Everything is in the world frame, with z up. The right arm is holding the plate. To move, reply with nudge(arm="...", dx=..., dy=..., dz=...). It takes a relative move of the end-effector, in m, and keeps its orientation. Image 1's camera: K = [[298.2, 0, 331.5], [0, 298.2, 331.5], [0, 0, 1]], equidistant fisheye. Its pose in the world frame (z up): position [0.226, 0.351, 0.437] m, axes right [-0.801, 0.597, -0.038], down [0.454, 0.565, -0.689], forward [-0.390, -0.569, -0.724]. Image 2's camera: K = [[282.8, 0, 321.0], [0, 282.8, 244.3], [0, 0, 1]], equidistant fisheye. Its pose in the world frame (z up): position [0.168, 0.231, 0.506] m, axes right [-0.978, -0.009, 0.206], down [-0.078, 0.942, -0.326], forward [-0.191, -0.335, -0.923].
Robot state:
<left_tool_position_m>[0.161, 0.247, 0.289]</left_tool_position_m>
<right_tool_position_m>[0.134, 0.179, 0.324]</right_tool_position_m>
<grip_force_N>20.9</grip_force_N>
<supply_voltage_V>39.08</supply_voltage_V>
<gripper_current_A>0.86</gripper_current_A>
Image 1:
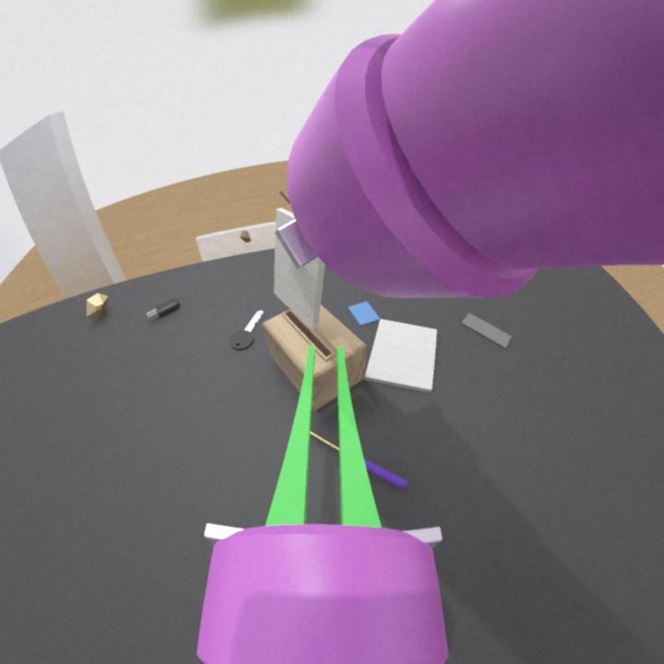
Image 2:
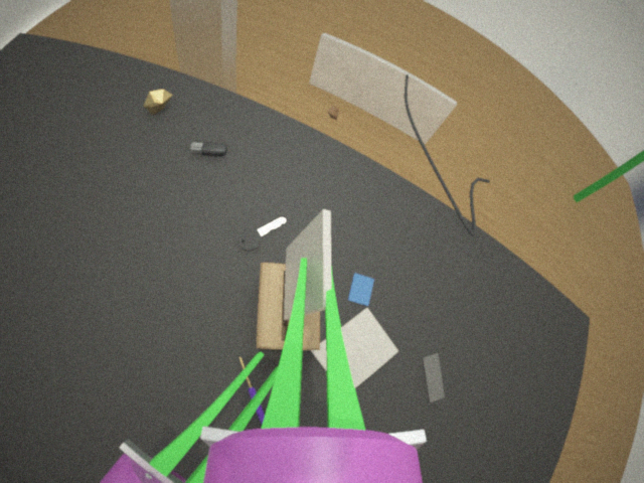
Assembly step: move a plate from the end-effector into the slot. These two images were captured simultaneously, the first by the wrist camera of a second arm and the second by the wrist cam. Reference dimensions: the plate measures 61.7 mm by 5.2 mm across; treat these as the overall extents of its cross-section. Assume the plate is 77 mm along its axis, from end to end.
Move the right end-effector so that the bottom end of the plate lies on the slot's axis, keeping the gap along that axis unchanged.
nudge(arm="right", dx=0.000, dy=0.017, dz=0.000)

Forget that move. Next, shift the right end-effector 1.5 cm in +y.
nudge(arm="right", dx=0.000, dy=0.015, dz=0.000)
